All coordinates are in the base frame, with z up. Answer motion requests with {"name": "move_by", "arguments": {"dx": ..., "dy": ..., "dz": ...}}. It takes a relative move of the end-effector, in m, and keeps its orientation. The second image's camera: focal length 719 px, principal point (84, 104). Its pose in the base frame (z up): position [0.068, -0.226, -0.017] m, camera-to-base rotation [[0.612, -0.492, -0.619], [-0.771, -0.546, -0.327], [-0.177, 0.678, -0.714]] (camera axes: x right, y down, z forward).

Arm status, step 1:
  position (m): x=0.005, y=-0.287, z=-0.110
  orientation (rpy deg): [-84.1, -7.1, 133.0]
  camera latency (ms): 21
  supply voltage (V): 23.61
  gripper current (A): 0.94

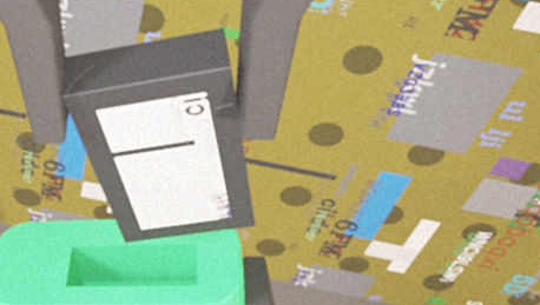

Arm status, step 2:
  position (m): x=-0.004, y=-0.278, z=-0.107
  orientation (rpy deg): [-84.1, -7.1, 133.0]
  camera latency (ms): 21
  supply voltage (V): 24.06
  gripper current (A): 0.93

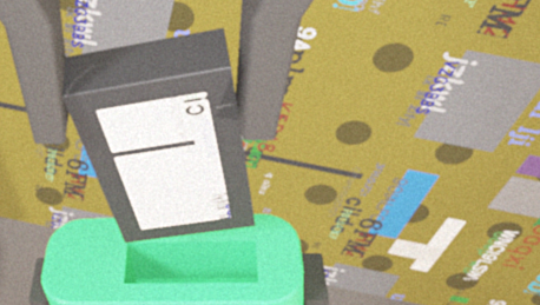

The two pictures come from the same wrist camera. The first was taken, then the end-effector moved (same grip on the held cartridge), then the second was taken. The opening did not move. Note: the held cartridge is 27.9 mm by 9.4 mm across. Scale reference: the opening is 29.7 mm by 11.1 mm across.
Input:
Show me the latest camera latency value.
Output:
21 ms

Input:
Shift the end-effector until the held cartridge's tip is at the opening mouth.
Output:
{"name": "move_by", "arguments": {"dx": -0.009, "dy": -0.010, "dz": 0.002}}

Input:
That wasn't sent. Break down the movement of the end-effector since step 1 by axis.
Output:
x=-0.009, y=0.009, z=0.003
